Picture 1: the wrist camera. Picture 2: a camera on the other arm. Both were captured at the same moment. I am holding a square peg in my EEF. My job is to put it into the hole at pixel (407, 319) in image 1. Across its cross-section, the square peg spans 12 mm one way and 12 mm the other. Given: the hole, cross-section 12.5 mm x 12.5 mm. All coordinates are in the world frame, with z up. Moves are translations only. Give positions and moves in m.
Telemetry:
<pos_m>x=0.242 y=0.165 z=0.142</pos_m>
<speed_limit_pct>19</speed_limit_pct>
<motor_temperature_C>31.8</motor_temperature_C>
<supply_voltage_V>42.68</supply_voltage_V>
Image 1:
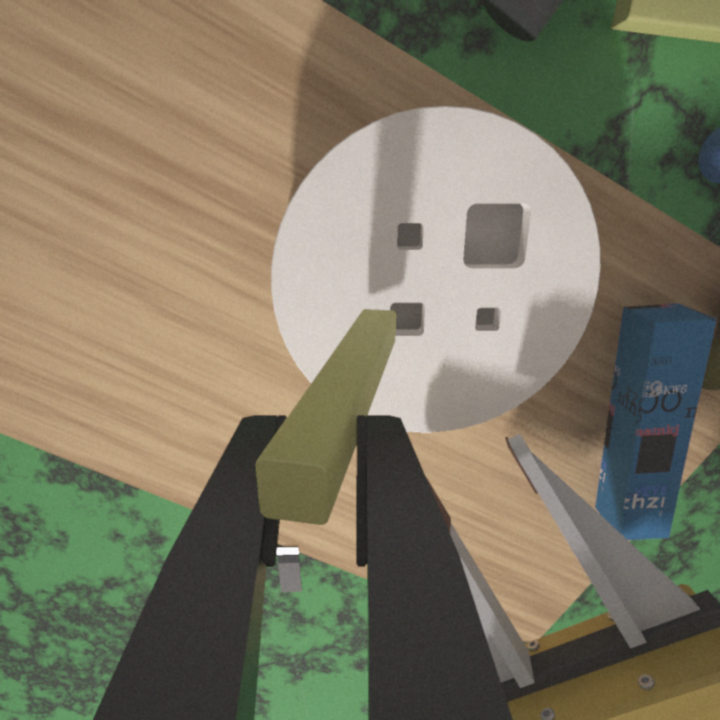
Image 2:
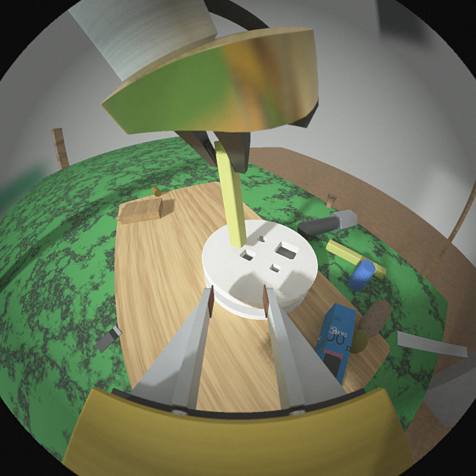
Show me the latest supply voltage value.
42.68 V
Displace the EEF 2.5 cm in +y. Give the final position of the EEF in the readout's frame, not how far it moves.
x=0.242 y=0.190 z=0.142
